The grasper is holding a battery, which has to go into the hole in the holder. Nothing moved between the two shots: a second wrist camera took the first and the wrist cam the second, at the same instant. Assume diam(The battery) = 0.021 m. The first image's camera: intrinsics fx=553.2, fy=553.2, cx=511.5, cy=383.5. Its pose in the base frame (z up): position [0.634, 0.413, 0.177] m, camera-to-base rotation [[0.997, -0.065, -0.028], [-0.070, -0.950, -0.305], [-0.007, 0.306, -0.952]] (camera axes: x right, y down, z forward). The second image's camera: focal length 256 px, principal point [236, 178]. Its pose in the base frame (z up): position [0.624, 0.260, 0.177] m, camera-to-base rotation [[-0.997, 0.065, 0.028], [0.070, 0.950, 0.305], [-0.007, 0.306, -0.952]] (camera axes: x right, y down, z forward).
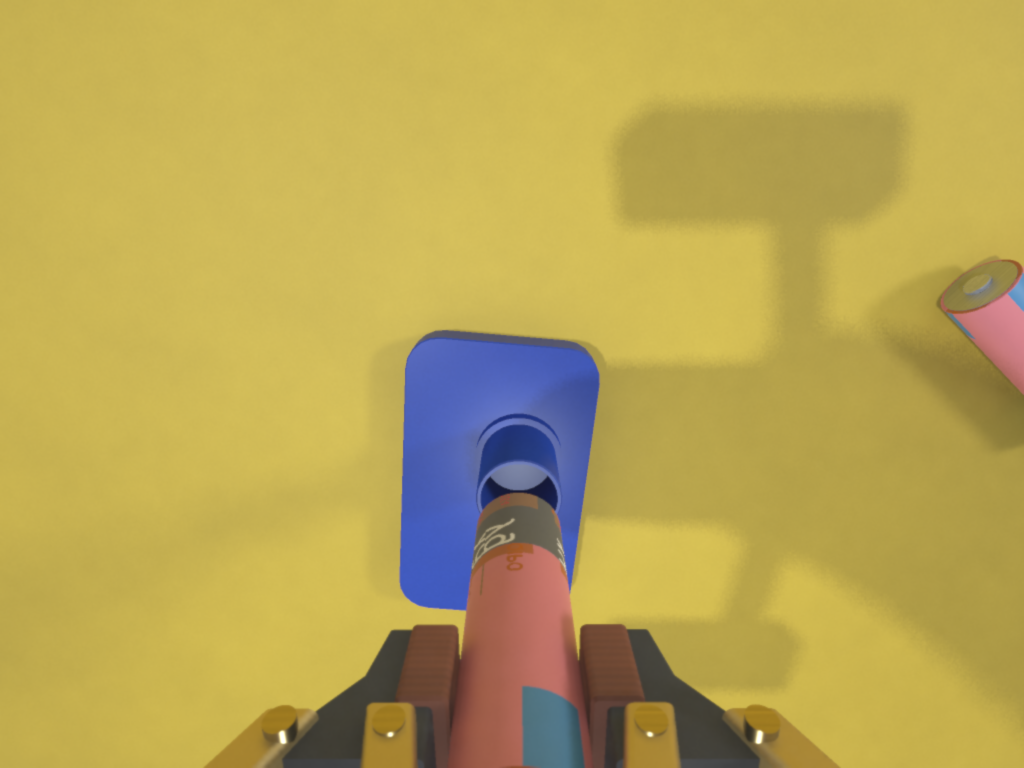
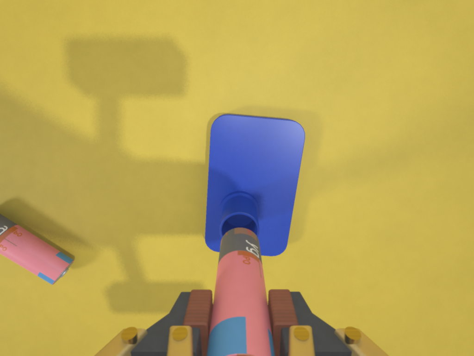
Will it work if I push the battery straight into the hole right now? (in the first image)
Yes. It's lined up and straight, so slide it straight in.
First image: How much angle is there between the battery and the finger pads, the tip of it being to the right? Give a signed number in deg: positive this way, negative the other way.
0
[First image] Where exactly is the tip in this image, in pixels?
[518, 529]
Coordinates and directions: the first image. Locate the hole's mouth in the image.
[519, 499]
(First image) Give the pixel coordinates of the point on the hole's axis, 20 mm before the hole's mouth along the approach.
[519, 541]
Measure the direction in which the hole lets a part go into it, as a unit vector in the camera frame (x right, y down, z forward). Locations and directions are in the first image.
[0.01, -0.31, 0.95]
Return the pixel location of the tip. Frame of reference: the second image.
[239, 244]
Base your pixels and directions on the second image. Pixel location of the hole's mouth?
[239, 230]
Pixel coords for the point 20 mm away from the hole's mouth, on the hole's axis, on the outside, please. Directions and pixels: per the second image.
[239, 249]
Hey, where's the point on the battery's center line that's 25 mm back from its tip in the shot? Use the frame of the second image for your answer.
[240, 275]
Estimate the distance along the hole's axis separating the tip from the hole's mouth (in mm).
14.9
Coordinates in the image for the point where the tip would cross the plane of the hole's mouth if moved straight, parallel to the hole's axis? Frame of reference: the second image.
[239, 230]
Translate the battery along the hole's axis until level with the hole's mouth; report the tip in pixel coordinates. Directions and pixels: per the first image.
[518, 499]
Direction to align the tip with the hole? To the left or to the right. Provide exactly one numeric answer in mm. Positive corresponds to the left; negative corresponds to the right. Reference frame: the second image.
0.2
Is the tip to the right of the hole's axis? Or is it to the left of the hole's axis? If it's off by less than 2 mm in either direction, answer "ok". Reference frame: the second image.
ok
